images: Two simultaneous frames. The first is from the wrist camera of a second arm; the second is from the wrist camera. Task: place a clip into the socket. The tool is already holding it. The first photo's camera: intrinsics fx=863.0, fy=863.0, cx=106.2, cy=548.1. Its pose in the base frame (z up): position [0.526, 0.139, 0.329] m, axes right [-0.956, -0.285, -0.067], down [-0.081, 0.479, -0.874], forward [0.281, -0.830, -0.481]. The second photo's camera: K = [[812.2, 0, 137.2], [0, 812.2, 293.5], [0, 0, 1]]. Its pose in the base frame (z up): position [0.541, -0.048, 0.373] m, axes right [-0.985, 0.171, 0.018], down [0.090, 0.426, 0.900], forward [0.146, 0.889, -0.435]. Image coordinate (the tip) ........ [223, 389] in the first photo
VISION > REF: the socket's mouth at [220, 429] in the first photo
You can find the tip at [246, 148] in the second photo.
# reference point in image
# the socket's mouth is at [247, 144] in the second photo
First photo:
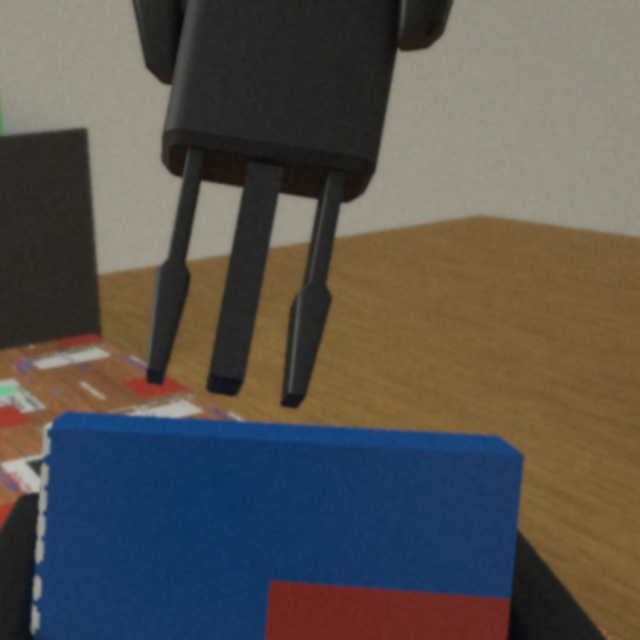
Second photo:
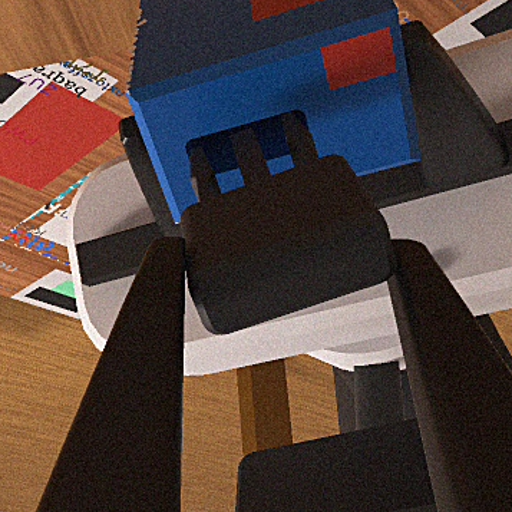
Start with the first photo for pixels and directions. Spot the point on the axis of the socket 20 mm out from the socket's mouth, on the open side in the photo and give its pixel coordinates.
[235, 226]

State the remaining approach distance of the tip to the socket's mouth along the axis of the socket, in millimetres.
4.2 mm

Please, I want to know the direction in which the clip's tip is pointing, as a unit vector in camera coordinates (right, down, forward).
[-0.19, 0.98, -0.05]

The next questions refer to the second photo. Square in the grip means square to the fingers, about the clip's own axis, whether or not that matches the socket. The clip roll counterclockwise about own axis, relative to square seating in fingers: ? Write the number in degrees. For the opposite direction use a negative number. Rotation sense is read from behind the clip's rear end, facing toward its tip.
21

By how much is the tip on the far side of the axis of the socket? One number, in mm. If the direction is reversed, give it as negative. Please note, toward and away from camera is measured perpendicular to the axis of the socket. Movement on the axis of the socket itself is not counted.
-1.7

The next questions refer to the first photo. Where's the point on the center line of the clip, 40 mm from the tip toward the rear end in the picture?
[292, 16]

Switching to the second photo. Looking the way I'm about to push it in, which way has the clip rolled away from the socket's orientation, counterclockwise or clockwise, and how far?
Counterclockwise, 3°.

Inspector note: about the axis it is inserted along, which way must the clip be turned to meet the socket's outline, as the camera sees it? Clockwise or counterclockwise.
clockwise

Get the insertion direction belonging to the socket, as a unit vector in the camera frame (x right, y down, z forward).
[0.06, -0.62, 0.78]

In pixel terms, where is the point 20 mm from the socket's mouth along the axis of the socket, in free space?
[254, 213]

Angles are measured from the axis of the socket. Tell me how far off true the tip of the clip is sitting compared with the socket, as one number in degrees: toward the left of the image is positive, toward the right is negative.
5°

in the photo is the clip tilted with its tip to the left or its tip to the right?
left

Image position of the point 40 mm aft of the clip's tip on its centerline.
[290, 271]

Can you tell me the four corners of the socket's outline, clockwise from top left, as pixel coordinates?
[182, 141], [303, 107], [313, 148], [196, 179]

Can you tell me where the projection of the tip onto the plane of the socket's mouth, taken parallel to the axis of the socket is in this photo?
[245, 135]

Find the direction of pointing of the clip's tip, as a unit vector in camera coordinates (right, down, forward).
[0.00, -0.49, 0.87]

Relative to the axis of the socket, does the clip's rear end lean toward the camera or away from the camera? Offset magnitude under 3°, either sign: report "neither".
toward

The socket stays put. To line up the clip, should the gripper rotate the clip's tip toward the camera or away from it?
Rotate the tip 8° toward the camera.

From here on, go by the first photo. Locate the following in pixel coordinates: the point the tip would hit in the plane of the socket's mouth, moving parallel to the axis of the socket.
[220, 430]

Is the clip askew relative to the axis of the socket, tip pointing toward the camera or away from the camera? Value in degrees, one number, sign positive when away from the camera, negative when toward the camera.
-7

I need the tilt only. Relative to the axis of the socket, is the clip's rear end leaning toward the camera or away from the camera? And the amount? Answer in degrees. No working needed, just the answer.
away, 7°

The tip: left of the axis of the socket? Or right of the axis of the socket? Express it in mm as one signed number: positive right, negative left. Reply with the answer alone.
0.0
